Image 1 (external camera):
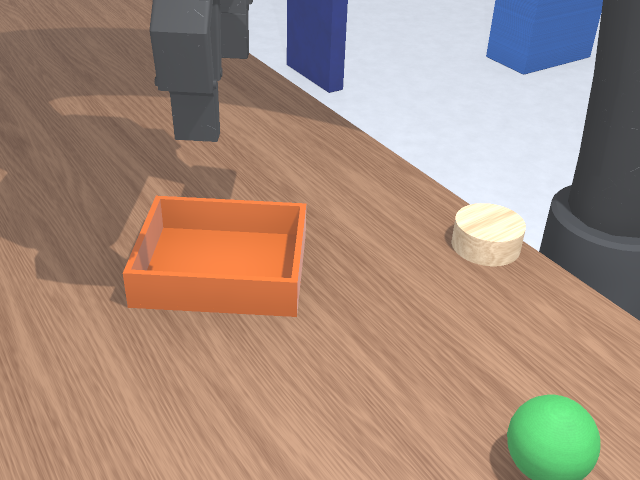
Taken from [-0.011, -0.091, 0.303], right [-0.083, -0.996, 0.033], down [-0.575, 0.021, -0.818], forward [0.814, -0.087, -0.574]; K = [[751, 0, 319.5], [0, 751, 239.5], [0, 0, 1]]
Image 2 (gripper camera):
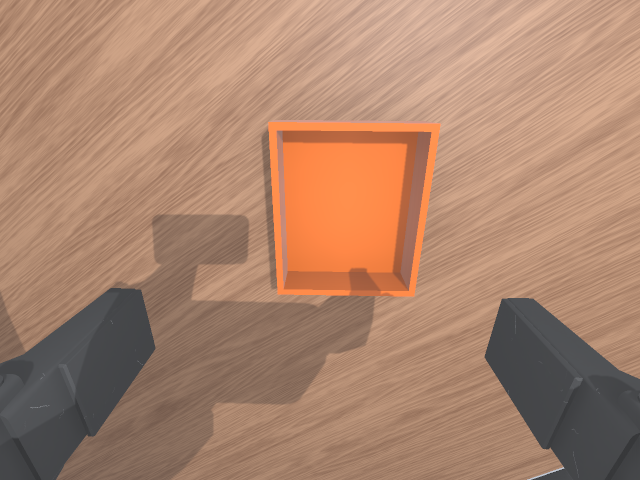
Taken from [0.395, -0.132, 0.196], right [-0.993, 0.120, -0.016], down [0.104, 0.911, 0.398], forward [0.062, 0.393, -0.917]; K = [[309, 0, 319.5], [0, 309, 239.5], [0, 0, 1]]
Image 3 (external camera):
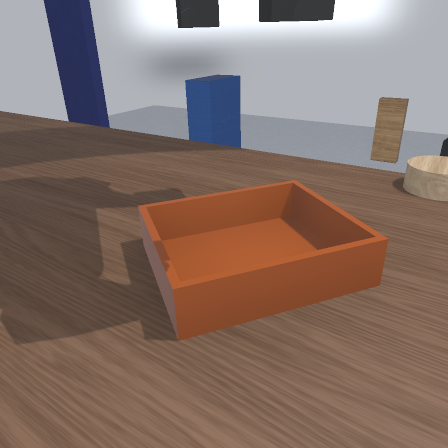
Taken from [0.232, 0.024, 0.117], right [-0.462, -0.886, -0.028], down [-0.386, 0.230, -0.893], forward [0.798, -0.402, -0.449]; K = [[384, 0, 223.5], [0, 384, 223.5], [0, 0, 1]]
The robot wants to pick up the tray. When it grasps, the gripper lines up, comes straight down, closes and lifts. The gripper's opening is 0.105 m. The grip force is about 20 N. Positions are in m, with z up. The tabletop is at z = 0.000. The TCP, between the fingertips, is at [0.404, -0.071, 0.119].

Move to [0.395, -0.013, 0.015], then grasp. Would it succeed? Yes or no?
Yes
